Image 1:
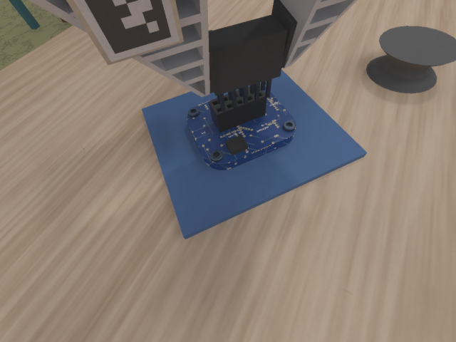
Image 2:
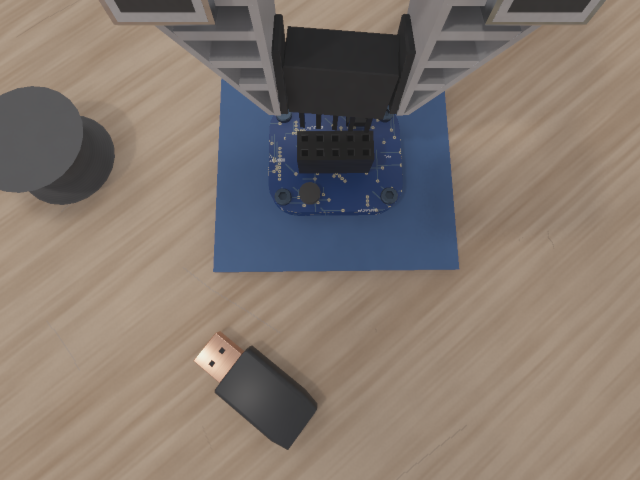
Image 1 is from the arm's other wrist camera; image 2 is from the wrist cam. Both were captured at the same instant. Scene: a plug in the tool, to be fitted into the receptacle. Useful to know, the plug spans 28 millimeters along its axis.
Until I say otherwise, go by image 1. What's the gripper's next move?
Tilt the plug's top 2° away from the camera, pivoting on its bottom. Twist it 5° counterclockwise, as seen from its top. Shift the plug 2.8 mm left and 5.7 mm away from the camera. Then push it straight in.

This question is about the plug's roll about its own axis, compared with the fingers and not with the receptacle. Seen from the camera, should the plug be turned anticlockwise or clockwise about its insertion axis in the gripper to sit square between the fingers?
Anticlockwise

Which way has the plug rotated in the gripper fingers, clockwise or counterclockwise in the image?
Clockwise
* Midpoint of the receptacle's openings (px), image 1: (237, 98)
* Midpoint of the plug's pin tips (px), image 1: (243, 99)
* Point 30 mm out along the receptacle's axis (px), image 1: (233, 29)
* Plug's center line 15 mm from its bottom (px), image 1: (242, 68)
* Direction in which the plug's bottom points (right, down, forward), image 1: [0.08, 0.49, 0.87]
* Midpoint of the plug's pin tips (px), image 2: (335, 120)
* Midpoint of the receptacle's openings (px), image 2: (335, 145)
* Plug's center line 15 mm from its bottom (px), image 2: (338, 89)
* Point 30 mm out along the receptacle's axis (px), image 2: (342, 85)
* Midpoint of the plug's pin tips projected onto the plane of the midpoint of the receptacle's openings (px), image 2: (334, 127)
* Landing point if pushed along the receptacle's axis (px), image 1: (243, 106)

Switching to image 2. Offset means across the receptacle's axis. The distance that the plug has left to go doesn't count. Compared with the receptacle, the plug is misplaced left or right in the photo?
Left
